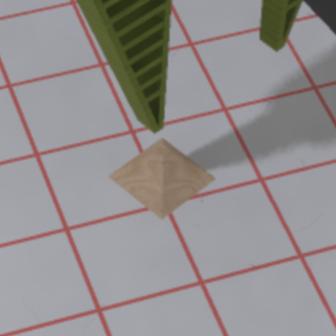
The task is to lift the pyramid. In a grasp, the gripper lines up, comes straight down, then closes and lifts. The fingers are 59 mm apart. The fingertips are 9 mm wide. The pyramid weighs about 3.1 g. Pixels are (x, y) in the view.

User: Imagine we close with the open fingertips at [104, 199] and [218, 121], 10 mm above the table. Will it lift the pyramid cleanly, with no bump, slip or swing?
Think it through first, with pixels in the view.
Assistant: Way in: clear.
The fingers overlap it by 5 mm from their tips.
They meet a corner or a slope.
That's too steep for friction to hold.
Answer: No
